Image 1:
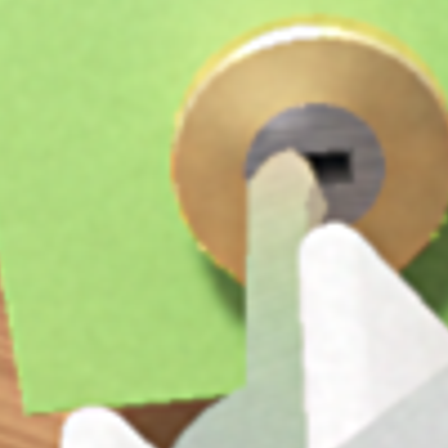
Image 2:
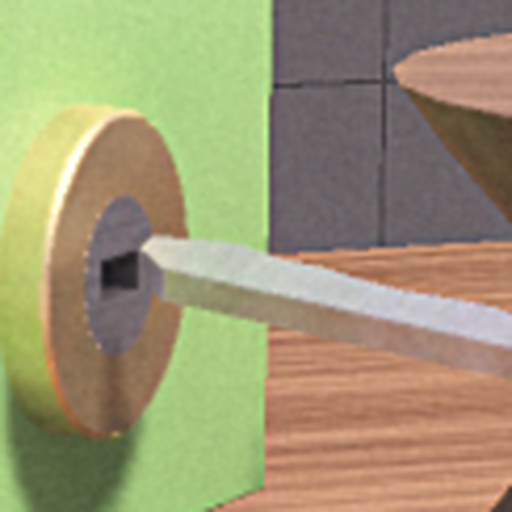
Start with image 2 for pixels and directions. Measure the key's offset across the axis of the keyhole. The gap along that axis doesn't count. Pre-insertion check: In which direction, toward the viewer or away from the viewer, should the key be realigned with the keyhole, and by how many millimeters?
Away from the viewer, 2.5 mm
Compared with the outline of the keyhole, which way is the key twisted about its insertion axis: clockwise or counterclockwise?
It's twisted counterclockwise.
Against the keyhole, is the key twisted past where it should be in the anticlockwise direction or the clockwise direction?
anticlockwise
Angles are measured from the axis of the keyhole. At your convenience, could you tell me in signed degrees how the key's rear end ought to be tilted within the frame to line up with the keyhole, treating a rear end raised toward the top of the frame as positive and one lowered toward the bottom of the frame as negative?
+7°
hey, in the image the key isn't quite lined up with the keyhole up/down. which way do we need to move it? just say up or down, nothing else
down
